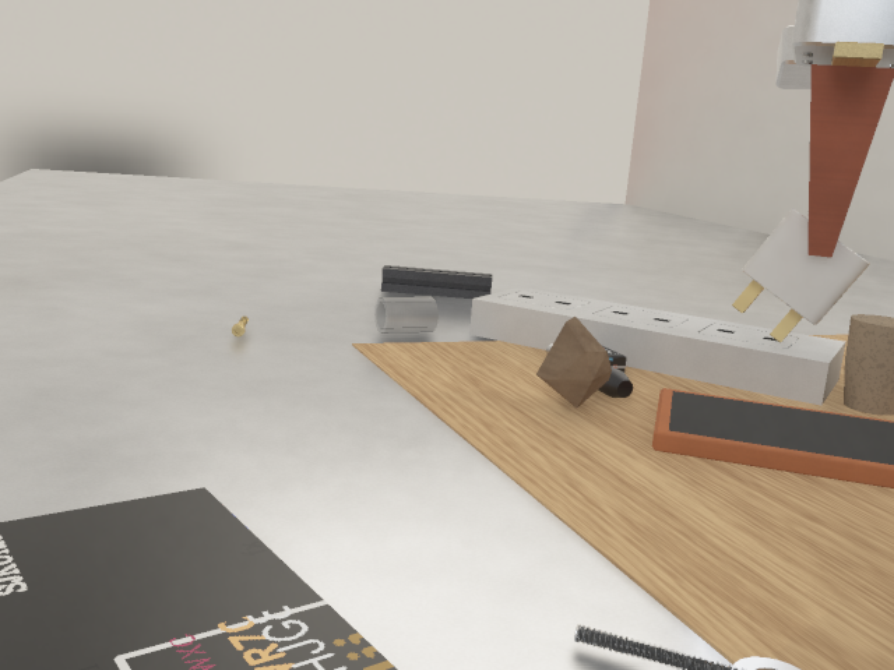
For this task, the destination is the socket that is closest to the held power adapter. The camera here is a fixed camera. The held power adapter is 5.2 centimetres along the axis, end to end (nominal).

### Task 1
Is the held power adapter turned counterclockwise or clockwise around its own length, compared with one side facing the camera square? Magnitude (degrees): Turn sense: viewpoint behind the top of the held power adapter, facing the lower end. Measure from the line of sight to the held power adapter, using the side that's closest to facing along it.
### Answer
clockwise, 5°
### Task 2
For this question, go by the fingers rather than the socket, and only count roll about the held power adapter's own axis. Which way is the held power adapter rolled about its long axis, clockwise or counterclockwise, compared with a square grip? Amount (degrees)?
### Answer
clockwise, 8°
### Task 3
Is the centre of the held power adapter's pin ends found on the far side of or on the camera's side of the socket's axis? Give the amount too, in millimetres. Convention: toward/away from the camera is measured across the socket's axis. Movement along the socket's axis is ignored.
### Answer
Hard to tell from this view: somewhere between 20 mm to the camera's side and 4 mm to the camera's side. A closer look or another angle would help.
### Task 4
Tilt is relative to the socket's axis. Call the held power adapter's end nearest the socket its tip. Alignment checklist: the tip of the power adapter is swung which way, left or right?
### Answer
left
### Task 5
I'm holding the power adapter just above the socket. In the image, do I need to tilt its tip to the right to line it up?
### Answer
Yes
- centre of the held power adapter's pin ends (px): [756, 324]
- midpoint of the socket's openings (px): [748, 335]
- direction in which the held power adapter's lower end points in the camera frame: [-0.55, 0.77, 0.31]
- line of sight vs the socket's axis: 79°
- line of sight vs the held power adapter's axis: 84°
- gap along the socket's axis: 7 mm
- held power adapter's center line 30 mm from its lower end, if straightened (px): [765, 261]
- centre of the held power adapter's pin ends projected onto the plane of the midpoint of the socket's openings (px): [753, 338]
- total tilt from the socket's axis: 30°
